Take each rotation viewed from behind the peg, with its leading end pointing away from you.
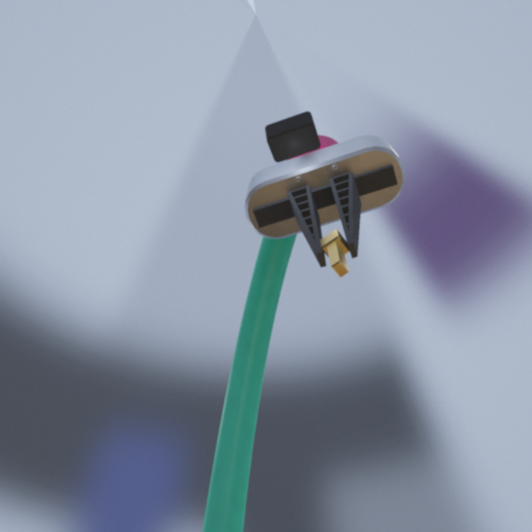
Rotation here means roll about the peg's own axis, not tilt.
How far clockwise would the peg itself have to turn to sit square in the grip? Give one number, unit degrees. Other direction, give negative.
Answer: -19
